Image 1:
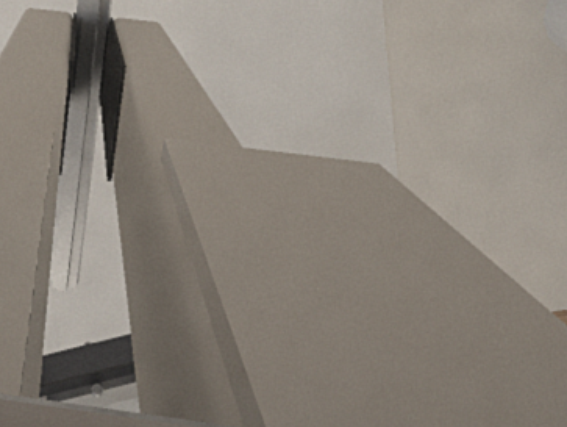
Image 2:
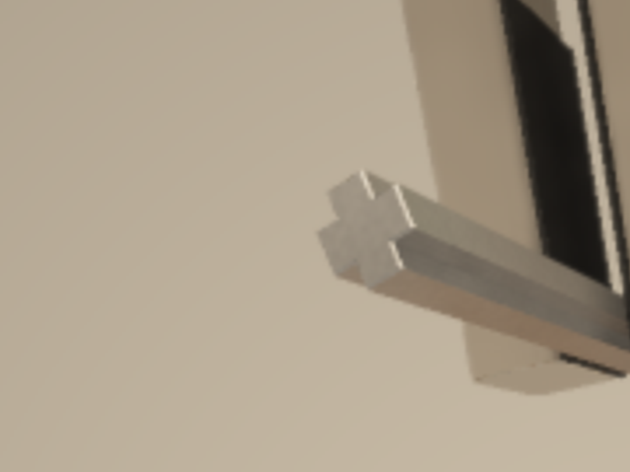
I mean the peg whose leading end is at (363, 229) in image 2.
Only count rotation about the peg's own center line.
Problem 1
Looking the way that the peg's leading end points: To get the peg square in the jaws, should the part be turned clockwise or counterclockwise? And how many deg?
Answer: counterclockwise, 14°
